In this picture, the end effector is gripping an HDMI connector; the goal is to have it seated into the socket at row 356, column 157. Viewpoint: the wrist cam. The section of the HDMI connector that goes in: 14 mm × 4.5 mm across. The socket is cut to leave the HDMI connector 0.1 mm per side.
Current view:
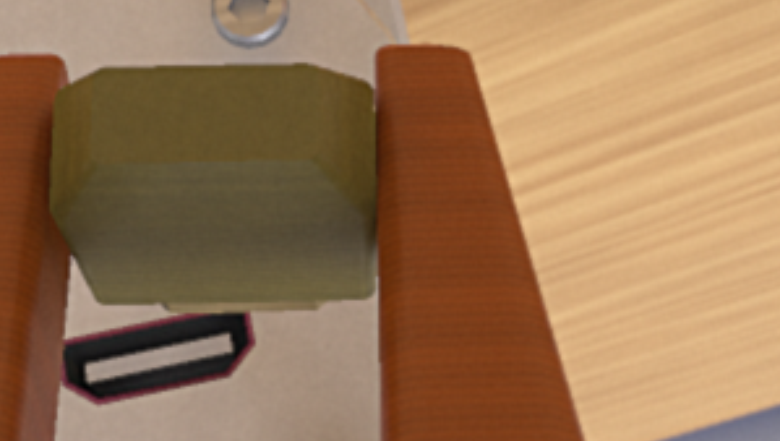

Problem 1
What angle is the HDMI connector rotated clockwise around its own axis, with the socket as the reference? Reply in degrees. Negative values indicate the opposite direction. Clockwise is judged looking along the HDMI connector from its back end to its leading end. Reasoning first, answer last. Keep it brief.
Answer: Across its leading end, its midline runs from (140, 282) to (348, 278)
Matched to the socket, that would run from (141, 301) to (346, 259)
So it's rolled about 11° clockwise
Answer: 11
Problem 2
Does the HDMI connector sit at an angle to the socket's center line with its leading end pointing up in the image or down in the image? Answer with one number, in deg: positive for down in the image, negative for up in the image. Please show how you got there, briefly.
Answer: Leading end at (244, 280)
30 mm back along its center line: (210, 135)
If it were straight, that would be at (200, 148)
The difference has a component of 12.5 px up in the image
At about 17.72 px/mm, that's 12.5 / 17.72 = 0.7 mm
Its back end leans asin(0.7 / 30) = 1° that way, so its leading end points down in the image
Answer: 1
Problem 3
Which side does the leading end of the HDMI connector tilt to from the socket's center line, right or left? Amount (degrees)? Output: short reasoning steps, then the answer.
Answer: Leading end at (244, 280)
30 mm back along its center line: (210, 135)
If it were straight, that would be at (200, 148)
The difference has a component of 9.8 px right
At about 18.5 px/mm, that's 9.8 / 18.5 = 0.5 mm
Its back end leans asin(0.5 / 30) = 1° that way, so its leading end points left
Answer: left, 1°
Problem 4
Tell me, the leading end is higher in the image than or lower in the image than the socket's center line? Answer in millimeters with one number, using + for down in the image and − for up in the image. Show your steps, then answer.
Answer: Leading end at (244, 280), socket at (157, 356)
Gap along the axis ≈ 20.6 mm
Pushed straight in, it lands at (265, 344)
Its miss has a component of 11.9 px up in the image
Scale that way ≈ 12.97 px/mm
Offset = 11.9 / 12.97 = 0.9 mm
Answer: -0.9
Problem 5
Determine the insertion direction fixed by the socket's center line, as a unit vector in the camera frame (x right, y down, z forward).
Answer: [0.01, 0.36, 0.93]
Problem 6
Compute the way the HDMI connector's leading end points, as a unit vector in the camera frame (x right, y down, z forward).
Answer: [-0.01, 0.38, 0.92]
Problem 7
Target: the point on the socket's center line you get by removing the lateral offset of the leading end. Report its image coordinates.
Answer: (121, 293)
